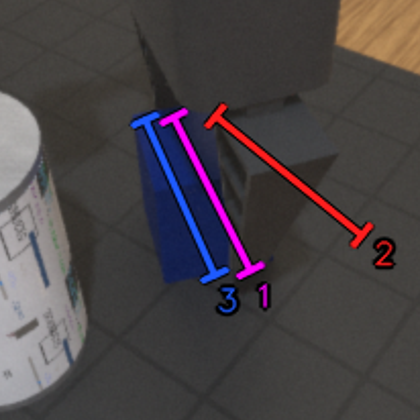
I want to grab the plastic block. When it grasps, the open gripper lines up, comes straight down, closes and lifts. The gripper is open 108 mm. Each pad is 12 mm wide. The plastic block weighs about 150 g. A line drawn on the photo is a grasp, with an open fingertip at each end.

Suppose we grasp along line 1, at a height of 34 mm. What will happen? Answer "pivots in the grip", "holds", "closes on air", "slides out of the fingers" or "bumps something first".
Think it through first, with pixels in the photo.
Open fingertips: (173, 117) and (250, 270)
Way in: clear.
The fingers overlap it by 27 mm from their tips.
Width at the pads: 52 mm
Once gripped, the pads press on it about 5° from head-on.
Weight: about 150 g
Center of mass: (204, 189), 2 mm horizontally from the middle of where it's gripped
The pads can hold that.
Answer: holds
